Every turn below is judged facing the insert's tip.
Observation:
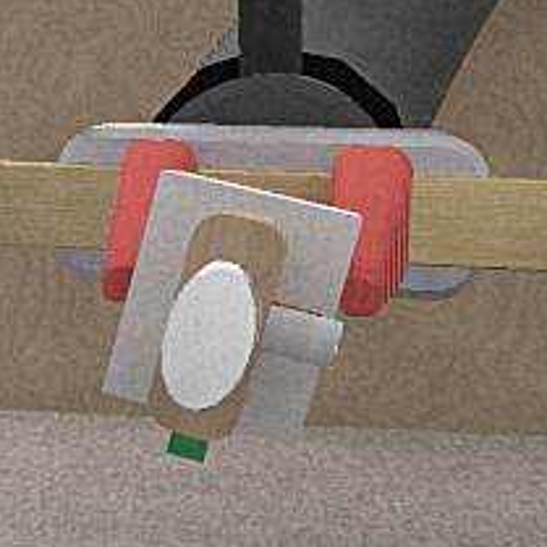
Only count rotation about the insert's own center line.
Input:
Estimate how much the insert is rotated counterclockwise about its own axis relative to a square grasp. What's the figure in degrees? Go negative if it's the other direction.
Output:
-11.9
